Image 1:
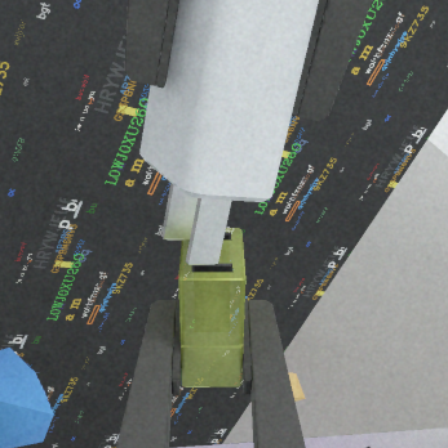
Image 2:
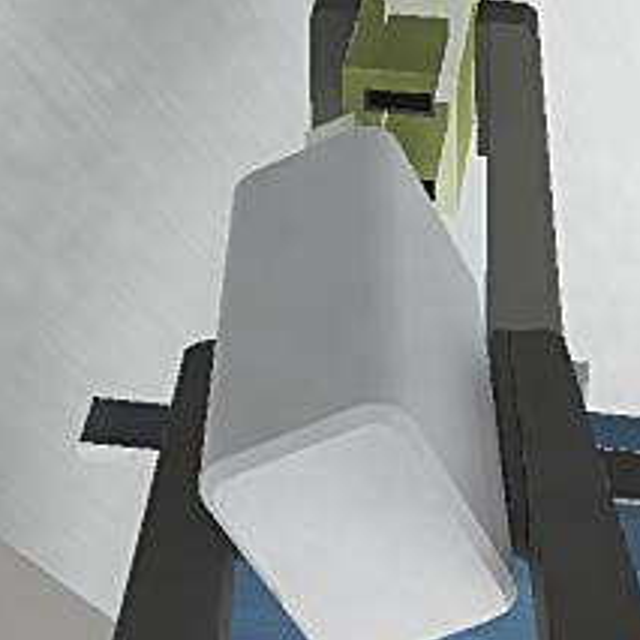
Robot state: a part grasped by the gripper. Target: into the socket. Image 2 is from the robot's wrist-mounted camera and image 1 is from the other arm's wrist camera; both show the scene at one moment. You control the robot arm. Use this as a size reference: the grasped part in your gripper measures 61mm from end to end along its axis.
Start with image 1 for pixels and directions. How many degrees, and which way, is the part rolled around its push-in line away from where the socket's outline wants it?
25° counterclockwise.
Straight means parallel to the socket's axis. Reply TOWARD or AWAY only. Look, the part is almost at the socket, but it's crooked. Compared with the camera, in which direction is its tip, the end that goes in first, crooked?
TOWARD
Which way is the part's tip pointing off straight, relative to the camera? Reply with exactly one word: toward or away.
toward
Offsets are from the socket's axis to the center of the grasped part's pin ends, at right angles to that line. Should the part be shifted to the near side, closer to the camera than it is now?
No
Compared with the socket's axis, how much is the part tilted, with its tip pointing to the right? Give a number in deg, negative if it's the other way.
-11
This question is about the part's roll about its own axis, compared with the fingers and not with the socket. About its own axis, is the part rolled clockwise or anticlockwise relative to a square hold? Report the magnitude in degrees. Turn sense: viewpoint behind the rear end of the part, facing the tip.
25 deg anticlockwise
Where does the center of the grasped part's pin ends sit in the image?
[188, 251]
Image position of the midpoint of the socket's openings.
[212, 251]
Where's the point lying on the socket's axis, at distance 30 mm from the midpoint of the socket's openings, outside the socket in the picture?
[213, 109]
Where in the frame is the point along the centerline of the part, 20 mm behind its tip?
[207, 155]
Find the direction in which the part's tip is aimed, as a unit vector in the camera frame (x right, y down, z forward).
[-0.22, 0.91, 0.35]
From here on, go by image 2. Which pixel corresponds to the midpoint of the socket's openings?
[400, 146]
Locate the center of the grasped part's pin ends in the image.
[358, 168]
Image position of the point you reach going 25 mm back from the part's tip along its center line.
[360, 295]
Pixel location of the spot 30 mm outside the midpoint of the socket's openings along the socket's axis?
[354, 337]
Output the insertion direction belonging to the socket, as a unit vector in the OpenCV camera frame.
[0.13, -0.68, 0.72]
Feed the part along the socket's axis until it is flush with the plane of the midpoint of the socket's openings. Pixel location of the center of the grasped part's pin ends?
[360, 160]
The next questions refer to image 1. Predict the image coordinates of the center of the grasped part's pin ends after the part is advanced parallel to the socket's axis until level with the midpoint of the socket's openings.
[188, 257]
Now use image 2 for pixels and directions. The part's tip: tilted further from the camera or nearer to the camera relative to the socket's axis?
Further
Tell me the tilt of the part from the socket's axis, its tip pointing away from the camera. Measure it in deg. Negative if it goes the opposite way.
12
